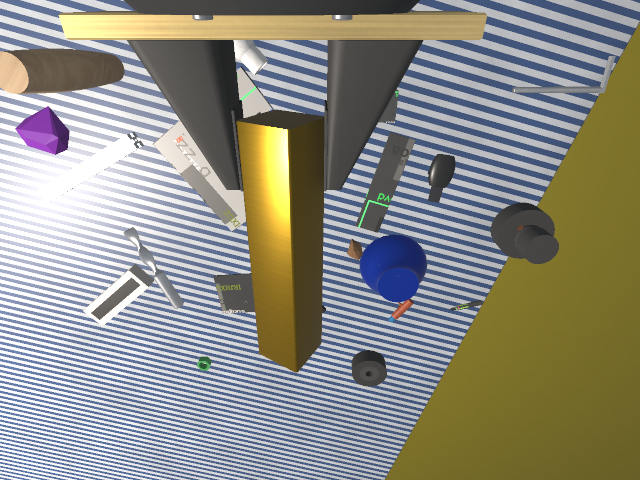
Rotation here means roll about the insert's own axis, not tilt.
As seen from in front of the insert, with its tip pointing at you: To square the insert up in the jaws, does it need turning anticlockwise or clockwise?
clockwise
